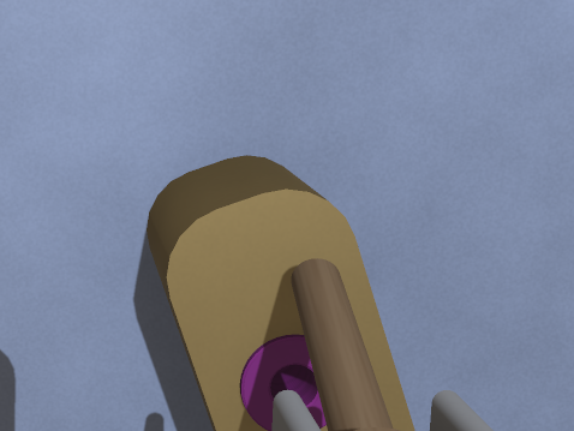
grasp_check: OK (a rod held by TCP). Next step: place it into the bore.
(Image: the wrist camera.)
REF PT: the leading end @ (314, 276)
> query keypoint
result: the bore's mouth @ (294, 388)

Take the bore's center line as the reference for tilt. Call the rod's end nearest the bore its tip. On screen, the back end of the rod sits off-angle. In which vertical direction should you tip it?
Up
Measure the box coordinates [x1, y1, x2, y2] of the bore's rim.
[271, 365, 318, 410]
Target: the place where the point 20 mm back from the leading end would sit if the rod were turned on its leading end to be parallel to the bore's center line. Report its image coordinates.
(353, 318)
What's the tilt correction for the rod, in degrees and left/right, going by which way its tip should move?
6.4° left
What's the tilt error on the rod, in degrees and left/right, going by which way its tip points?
6.4° right
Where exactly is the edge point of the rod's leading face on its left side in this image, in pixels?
(297, 274)
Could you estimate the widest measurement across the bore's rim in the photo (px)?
48
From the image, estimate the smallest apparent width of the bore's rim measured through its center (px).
44
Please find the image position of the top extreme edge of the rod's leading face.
(316, 261)
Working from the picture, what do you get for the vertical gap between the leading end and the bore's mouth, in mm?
3
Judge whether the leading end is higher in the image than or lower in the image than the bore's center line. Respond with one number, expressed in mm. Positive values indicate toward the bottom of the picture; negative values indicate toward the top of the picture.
-21
